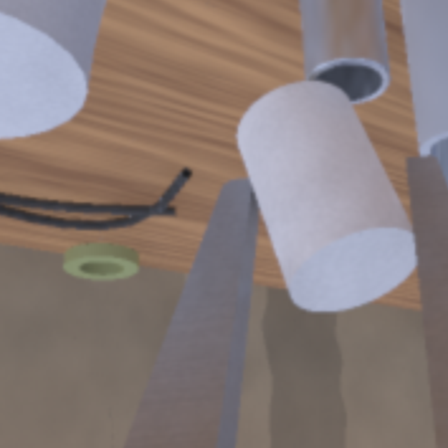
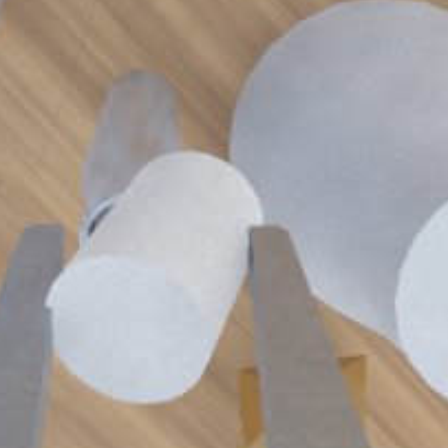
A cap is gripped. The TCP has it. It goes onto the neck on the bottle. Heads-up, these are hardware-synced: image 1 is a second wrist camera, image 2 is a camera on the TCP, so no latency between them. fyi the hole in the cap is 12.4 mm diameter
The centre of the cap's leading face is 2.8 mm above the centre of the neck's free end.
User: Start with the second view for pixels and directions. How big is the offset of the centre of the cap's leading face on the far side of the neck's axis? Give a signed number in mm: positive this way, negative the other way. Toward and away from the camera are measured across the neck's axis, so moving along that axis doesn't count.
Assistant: -3.8

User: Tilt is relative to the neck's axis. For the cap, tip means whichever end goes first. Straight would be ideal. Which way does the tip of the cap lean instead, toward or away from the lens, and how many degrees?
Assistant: Toward the lens, 10.7°

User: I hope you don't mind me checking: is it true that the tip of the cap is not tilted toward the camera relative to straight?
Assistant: No

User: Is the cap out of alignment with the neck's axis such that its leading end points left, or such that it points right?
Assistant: Right

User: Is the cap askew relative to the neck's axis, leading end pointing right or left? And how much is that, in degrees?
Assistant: Right, 17.3°

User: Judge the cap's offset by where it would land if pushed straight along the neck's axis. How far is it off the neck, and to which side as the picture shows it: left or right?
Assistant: 8.0 mm to the right

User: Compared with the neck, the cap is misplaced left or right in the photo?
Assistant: Right
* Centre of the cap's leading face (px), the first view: (294, 124)
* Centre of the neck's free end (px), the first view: (347, 83)
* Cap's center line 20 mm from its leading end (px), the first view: (344, 242)
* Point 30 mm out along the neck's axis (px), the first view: (367, 310)
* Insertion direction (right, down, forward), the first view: [-0.07, -0.89, 0.45]
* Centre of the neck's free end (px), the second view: (126, 239)
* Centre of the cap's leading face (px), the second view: (194, 215)
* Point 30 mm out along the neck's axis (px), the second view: (114, 348)
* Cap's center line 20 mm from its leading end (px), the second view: (139, 307)
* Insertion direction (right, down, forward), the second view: [-0.01, -0.29, 0.96]
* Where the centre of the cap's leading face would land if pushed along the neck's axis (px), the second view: (193, 208)
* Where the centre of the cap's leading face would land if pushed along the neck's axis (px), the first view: (294, 106)
